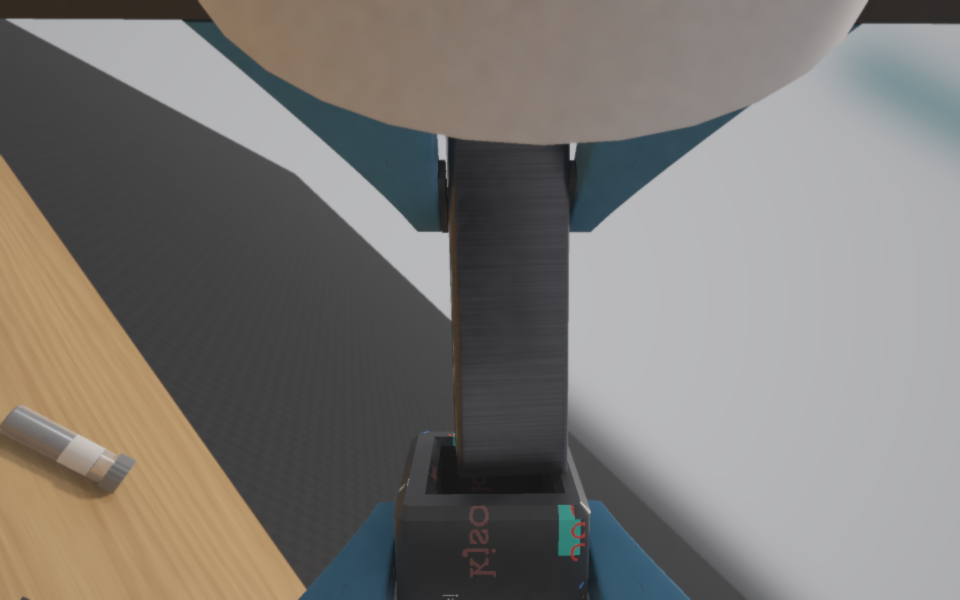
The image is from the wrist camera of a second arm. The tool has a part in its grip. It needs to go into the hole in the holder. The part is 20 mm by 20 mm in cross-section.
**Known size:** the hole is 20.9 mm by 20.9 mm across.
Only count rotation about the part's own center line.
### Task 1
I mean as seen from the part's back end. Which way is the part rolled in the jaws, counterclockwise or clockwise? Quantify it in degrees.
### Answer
4 degrees counterclockwise
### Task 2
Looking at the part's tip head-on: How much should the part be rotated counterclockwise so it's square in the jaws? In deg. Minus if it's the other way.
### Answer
4
